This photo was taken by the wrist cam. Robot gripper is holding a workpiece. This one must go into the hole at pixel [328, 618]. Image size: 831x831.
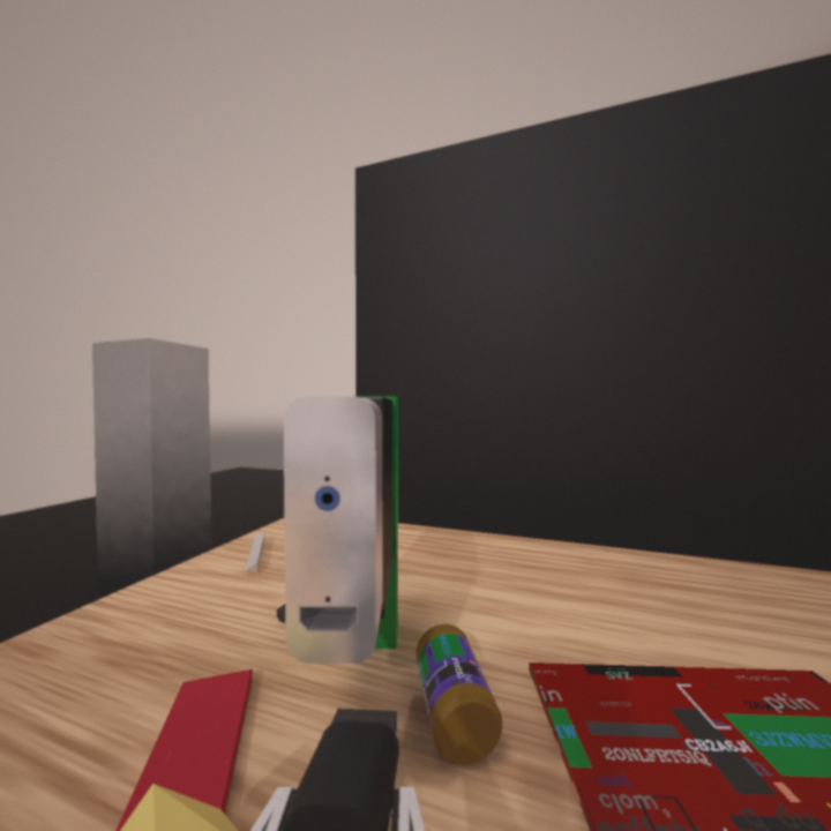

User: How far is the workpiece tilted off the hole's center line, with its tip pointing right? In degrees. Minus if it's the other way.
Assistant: 7
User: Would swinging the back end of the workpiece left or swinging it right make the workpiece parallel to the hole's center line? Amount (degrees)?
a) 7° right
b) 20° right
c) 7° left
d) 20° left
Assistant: a
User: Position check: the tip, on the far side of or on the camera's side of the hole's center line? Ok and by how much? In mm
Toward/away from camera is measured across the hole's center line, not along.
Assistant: 22.0 mm to the far side
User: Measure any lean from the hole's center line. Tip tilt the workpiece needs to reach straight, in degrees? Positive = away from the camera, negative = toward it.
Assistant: -12°
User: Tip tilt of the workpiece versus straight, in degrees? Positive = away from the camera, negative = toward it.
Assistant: +12°
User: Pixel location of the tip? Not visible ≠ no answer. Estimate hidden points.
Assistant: (367, 722)
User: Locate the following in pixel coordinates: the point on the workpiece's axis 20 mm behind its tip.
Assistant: (352, 770)
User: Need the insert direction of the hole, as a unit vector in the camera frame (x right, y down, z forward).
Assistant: [0.00, -0.03, 1.00]
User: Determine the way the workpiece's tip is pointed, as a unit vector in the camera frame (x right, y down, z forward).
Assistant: [0.06, 0.20, 0.98]
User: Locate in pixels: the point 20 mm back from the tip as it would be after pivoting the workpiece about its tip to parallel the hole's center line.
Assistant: (357, 789)
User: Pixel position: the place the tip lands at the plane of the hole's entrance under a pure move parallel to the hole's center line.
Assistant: (371, 692)
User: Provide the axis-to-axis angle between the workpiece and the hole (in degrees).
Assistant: 14
